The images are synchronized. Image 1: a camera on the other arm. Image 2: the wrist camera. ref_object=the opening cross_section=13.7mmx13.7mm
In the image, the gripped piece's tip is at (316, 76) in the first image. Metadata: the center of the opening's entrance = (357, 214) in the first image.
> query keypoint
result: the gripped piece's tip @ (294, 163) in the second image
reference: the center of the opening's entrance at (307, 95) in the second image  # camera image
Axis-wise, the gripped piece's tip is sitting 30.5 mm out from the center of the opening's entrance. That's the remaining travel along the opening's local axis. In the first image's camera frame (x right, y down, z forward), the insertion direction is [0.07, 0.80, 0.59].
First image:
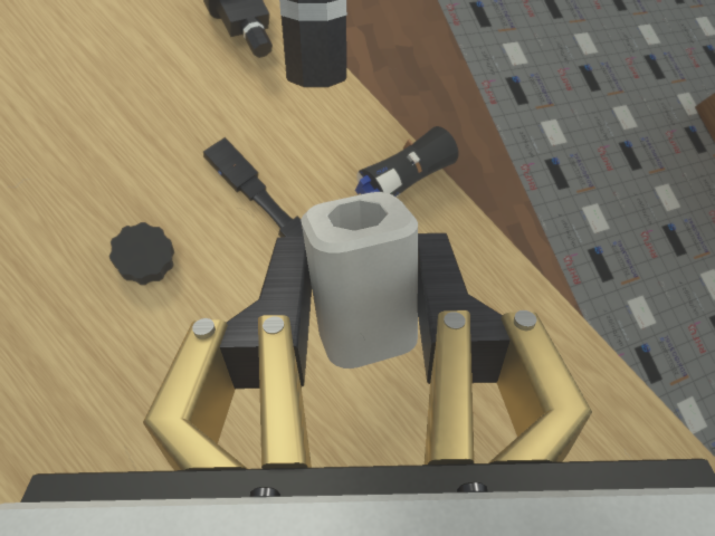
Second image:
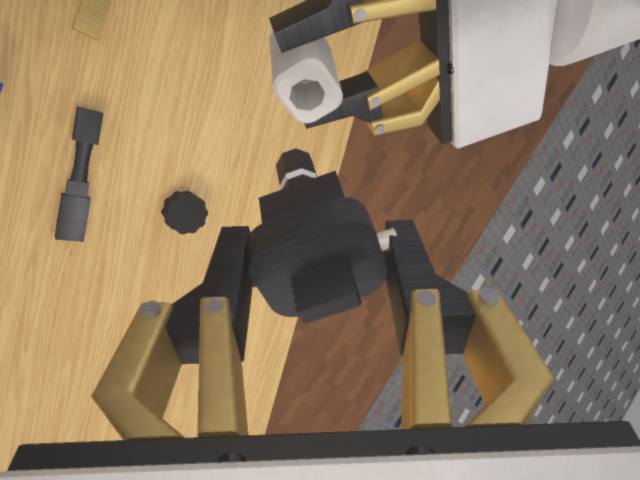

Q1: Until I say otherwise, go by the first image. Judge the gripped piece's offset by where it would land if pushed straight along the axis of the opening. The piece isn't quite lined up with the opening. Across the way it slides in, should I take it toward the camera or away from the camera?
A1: toward
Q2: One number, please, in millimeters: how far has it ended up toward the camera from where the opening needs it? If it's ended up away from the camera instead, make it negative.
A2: -10.2 mm
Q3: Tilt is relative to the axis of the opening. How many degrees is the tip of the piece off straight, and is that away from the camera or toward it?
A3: 5°, away from the camera
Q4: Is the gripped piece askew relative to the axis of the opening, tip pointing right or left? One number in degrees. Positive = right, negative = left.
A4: -4
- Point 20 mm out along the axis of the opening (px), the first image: (350, 135)
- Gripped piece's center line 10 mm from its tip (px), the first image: (314, 29)
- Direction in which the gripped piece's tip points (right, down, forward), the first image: [-0.01, 0.75, 0.66]
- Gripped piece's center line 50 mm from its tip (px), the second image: (317, 259)
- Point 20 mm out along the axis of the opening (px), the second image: (312, 125)
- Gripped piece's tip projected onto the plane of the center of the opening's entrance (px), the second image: (288, 116)
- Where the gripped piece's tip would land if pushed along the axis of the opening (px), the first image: (330, 196)
